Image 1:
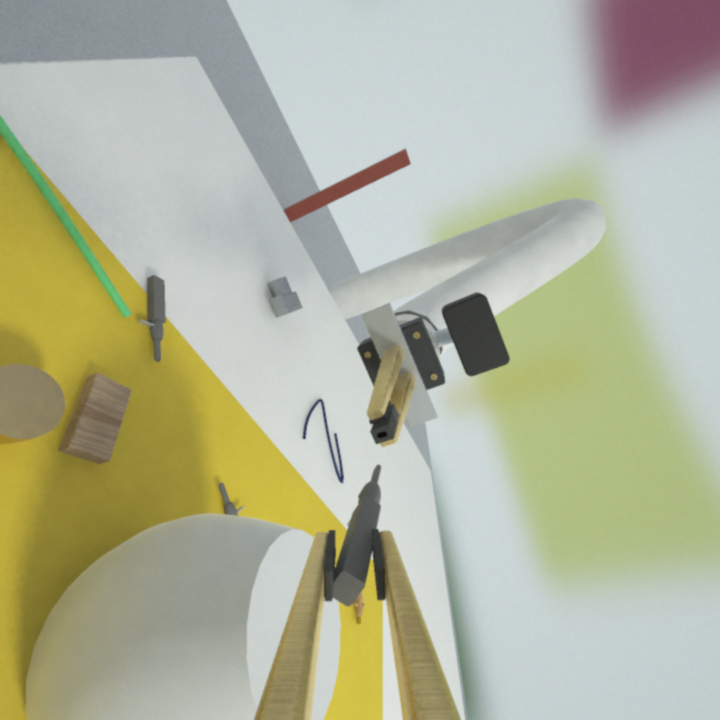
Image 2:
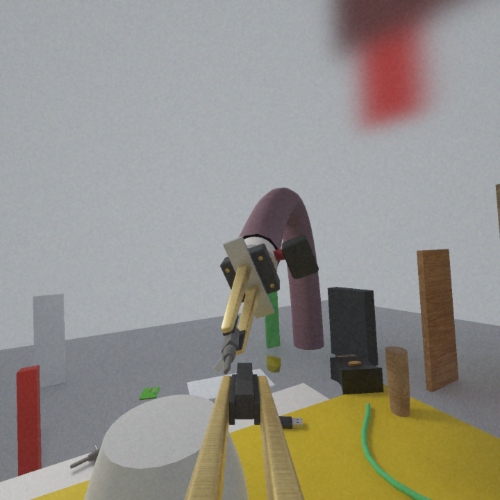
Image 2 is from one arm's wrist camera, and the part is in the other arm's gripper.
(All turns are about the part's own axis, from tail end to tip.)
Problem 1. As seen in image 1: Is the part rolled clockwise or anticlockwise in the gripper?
clockwise

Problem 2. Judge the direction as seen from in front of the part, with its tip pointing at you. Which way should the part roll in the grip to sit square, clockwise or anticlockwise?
clockwise

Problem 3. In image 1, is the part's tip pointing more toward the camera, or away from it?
away
